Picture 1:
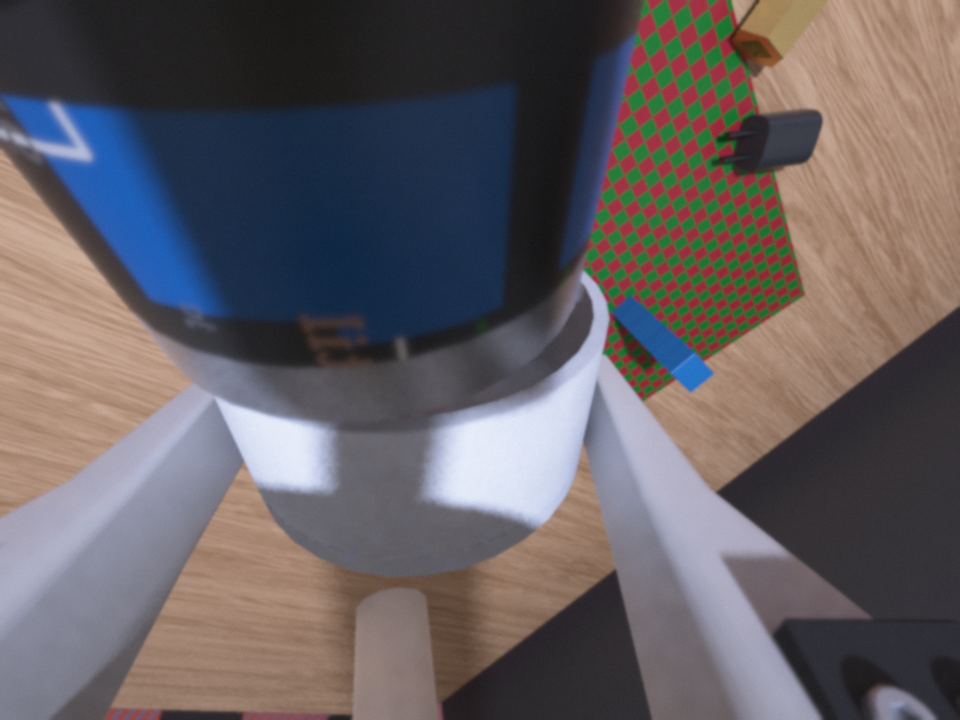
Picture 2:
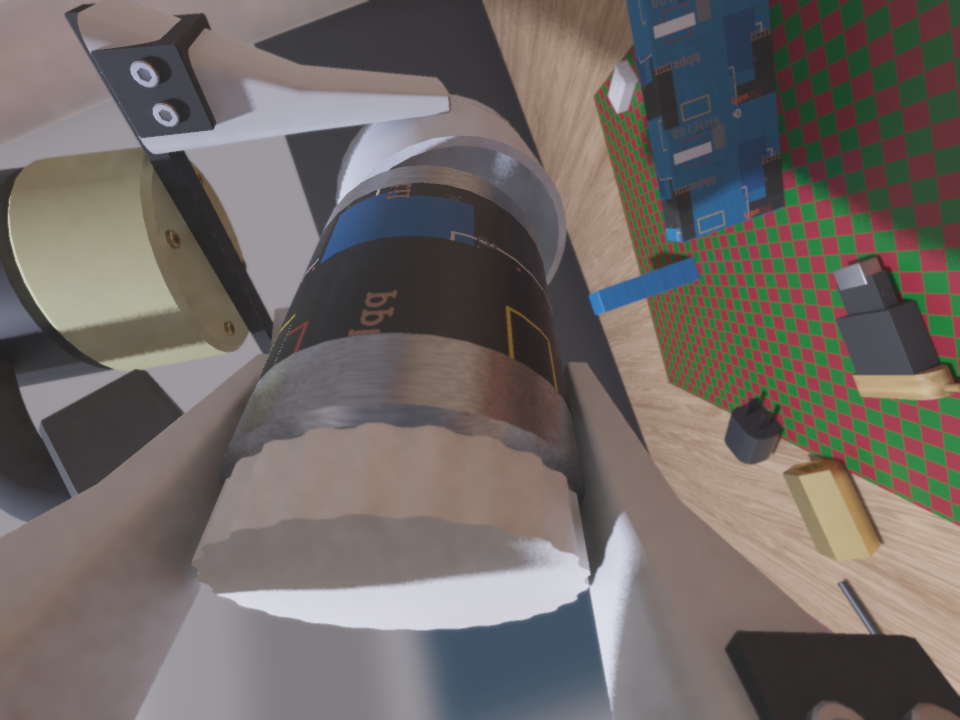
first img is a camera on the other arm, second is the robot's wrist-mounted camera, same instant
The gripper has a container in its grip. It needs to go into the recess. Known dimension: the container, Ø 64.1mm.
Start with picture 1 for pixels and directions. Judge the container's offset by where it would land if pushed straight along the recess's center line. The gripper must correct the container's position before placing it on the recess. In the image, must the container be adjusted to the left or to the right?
To the right
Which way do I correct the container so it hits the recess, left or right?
right
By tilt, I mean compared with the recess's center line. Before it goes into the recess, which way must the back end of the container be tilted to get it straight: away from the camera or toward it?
The back end must be tilted 12° away from the camera.
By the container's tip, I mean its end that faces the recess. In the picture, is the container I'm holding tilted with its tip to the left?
No
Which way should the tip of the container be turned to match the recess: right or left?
Left
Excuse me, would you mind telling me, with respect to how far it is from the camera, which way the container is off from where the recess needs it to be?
Too near the camera
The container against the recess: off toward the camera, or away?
toward the camera
